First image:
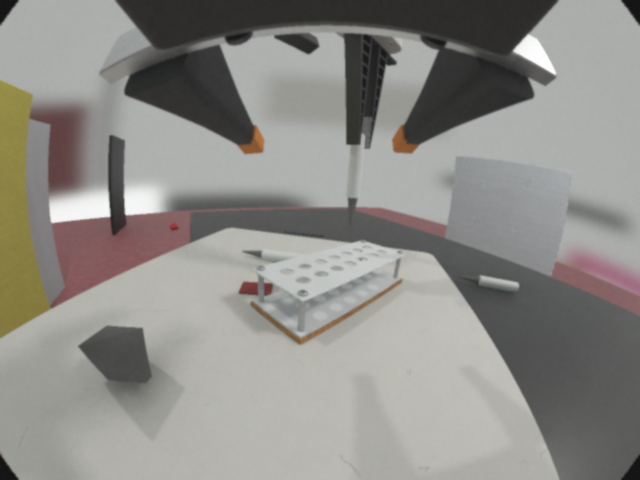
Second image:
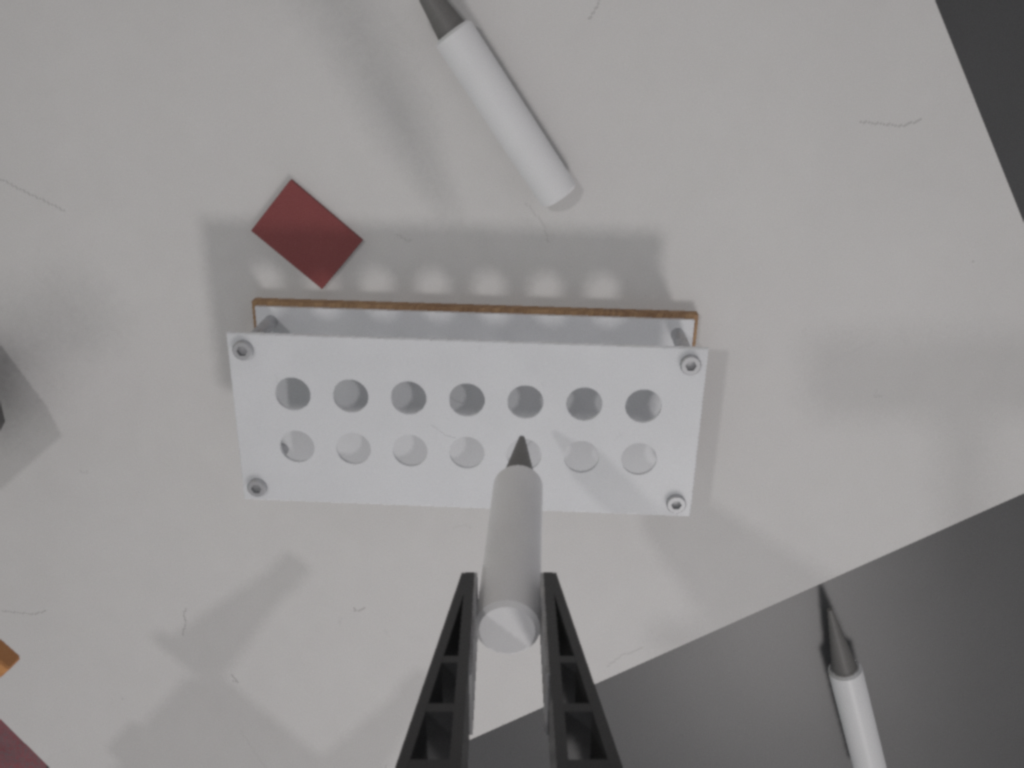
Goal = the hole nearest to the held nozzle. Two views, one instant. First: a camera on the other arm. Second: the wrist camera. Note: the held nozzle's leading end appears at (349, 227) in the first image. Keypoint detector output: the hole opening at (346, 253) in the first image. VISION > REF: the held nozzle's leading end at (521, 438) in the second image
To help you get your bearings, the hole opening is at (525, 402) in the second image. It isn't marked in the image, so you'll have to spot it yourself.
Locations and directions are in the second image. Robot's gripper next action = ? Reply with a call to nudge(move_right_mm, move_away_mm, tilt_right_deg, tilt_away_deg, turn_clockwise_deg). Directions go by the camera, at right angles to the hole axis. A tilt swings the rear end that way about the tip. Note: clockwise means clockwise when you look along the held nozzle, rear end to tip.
nudge(0.3, -0.4, 0, 0, 0)
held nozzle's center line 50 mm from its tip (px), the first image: (354, 177)
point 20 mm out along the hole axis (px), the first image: (348, 234)
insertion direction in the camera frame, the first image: [-0.08, 0.96, 0.27]
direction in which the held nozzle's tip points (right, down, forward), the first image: [-0.07, 0.96, 0.27]
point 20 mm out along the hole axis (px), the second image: (523, 426)
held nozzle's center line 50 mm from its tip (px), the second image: (515, 522)
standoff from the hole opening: 0.0278 m
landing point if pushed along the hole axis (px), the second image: (524, 403)
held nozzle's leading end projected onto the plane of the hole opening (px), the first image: (346, 253)
